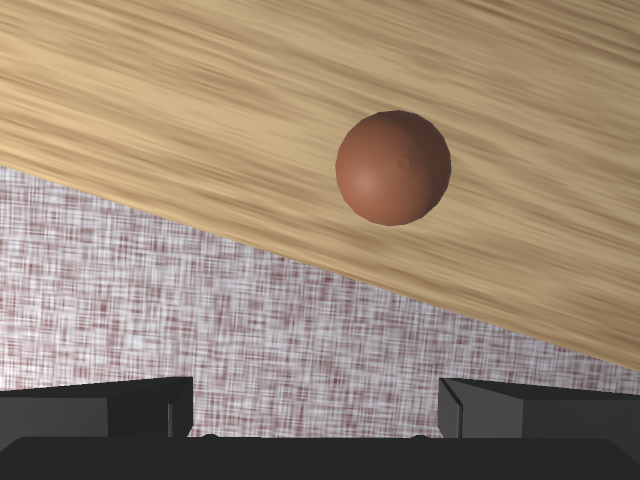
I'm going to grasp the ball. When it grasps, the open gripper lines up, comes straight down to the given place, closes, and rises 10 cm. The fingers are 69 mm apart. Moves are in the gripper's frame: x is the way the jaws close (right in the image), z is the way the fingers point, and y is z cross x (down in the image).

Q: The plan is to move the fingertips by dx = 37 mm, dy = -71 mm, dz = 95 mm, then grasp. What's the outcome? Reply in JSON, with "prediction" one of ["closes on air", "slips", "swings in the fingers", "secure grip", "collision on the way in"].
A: {"prediction": "secure grip"}

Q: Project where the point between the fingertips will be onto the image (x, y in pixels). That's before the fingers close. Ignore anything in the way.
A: (393, 173)

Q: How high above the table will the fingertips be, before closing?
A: 25 mm
